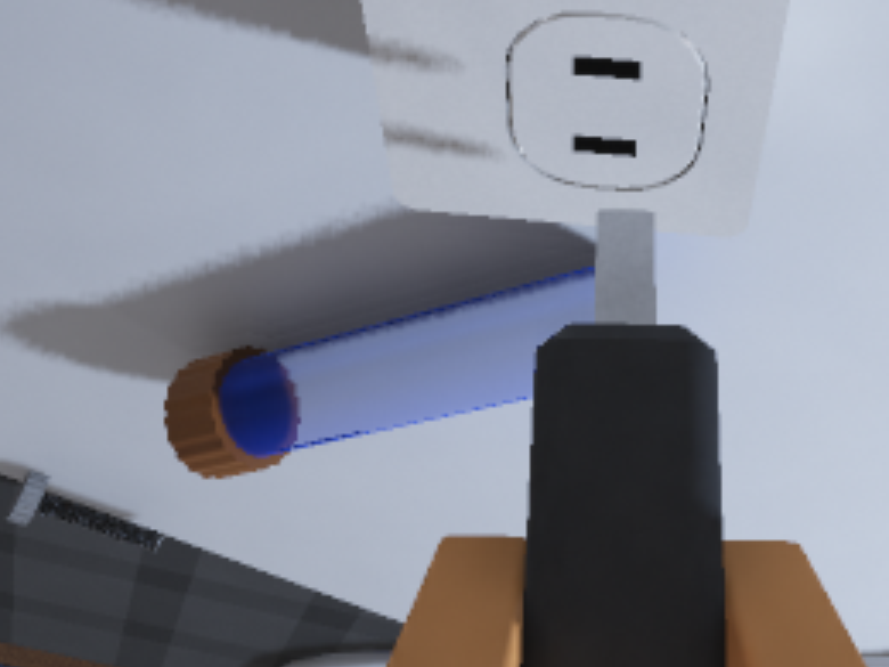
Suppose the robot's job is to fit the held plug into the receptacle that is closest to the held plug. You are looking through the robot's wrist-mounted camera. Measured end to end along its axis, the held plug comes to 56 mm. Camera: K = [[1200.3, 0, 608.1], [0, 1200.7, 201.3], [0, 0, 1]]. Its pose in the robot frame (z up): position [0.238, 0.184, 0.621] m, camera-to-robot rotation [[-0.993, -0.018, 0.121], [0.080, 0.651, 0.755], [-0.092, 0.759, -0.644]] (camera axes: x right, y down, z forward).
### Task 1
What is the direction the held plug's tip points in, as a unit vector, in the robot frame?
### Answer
[0.06, -0.19, -0.98]
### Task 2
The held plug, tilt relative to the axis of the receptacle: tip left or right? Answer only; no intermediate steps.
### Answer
Left
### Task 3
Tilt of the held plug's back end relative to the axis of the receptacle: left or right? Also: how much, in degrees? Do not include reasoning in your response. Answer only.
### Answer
5.2 degrees right
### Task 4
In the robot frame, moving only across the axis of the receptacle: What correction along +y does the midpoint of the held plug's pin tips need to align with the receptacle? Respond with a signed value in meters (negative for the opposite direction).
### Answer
-0.008
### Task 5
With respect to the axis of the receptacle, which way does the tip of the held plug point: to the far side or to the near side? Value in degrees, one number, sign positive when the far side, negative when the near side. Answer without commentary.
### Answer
-10.5
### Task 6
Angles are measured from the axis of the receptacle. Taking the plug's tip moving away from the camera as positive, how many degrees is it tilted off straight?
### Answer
-10.5°
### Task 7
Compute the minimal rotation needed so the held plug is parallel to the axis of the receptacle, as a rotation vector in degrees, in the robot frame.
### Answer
[11, 4, 0]
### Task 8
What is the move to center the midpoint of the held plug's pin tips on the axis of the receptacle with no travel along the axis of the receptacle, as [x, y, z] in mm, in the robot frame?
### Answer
[2.6, -8.4, 0.0]
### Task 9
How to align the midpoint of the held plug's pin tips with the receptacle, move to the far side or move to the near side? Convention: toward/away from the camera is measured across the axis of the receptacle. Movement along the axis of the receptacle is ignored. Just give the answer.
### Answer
Near side
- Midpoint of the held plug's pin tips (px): [624, 239]
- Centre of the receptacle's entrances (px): [605, 108]
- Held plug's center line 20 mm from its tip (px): [622, 408]
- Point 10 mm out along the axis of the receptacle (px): [596, 173]
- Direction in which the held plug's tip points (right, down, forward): [0.01, -0.87, 0.49]
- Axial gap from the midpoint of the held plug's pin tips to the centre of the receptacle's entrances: 0.012 m
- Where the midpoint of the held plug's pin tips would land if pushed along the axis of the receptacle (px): [632, 158]
